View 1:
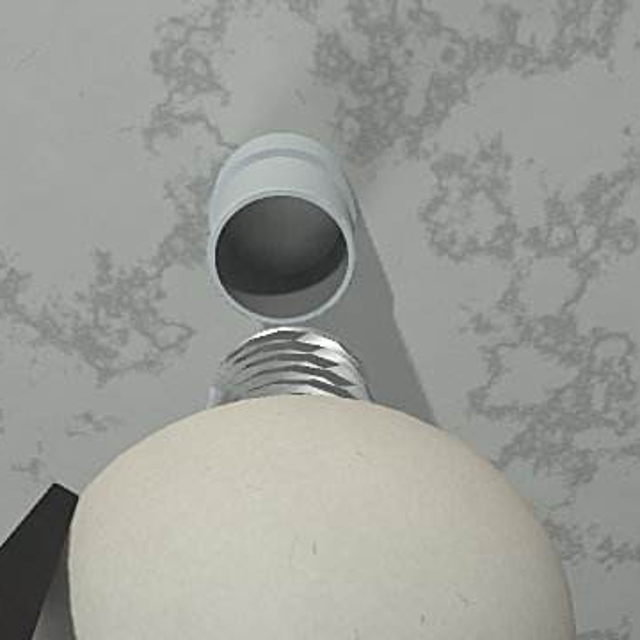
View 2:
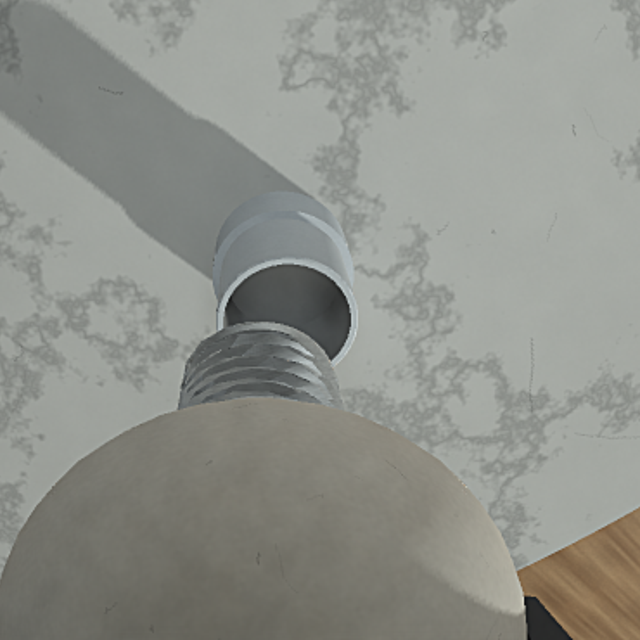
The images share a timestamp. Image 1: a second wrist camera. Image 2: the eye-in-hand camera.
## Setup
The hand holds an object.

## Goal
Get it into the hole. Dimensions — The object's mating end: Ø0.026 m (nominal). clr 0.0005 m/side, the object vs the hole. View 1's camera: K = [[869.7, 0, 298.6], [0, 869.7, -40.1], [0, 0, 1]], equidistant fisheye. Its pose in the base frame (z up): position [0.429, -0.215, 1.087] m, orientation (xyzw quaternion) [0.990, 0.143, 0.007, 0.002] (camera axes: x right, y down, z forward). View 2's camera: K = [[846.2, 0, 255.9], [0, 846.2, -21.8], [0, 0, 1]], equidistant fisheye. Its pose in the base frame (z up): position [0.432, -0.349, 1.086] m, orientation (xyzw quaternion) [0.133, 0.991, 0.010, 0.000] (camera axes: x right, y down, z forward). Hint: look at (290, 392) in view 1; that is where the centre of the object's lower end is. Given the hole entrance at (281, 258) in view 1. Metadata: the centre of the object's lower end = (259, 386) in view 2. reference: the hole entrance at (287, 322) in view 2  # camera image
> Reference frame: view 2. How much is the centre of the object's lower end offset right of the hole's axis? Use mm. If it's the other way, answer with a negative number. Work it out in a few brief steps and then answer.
Leading end at (259, 386), hole at (287, 322)
Gap along the axis ≈ 40.7 mm
Pushed straight in, it lands at (258, 294)
Its miss has a component of 27.2 px left
Scale that way ≈ 4.77 px/mm
Offset = 27.2 / 4.77 = 5.7 mm
Answer: -5.7
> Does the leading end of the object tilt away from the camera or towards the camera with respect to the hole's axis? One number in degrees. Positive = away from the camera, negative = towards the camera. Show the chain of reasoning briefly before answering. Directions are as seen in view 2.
Leading end at (259, 386)
50 mm back along its center line: (259, 590)
If it were straight, that would be at (262, 585)
The difference has a component of 4.1 px away from the camera
At about 6.07 px/mm, that's 4.1 / 6.07 = 0.7 mm
Its rear end leans asin(0.7 / 50) = 1° that way, so its leading end points towards the camera
Answer: -1
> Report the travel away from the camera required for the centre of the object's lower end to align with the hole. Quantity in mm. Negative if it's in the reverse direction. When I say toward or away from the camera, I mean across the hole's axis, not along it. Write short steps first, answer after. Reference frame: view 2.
View 2: leading end at (259, 386), hole at (287, 322)
View 1: leading end at (290, 392), hole at (281, 258)
Let g be the gap along the axis, d the offset away from view 2's camera, and s the offset to the right in view 2
s ≈ -5.7 mm
In view 2 it looks 10.4 mm out along the axis: 0.41 g + 0.91 d + 0.03 s = 10.4
In view 1 it looks 22.2 mm out along the axis: 0.34 g - 0.83 d - 0.44 s = 22.2
Solving: g = 41.1 mm, d = -6.9 mm
Answer: 6.9
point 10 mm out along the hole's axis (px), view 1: (281, 276)
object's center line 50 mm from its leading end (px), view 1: (298, 592)
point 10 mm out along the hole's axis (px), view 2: (289, 342)
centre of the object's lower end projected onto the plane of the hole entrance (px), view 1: (289, 298)
